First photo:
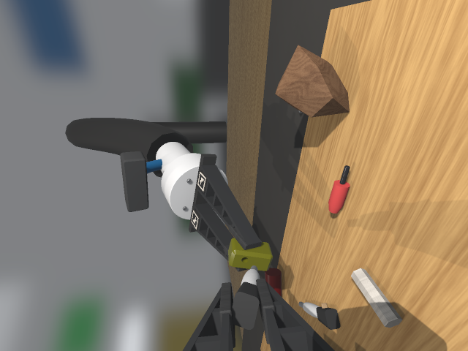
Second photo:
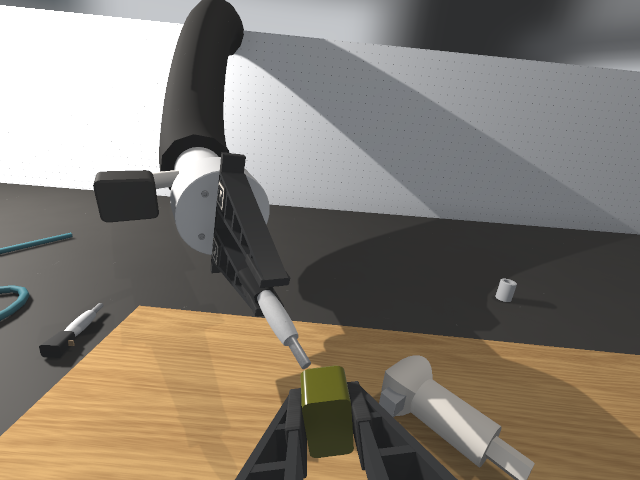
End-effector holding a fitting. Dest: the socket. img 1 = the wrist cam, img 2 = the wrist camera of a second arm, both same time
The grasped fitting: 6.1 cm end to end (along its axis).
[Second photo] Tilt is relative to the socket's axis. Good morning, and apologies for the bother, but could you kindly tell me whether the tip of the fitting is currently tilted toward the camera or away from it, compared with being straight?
Away

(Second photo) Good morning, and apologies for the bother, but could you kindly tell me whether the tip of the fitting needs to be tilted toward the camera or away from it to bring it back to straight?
Toward

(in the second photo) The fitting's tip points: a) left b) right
b

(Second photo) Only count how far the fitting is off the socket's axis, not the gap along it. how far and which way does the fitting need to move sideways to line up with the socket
4.4 mm right

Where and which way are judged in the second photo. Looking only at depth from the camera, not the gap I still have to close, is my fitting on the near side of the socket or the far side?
It's on the far side.

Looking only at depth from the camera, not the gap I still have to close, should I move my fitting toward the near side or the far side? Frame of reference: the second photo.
Toward the near side.

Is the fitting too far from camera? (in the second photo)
Yes
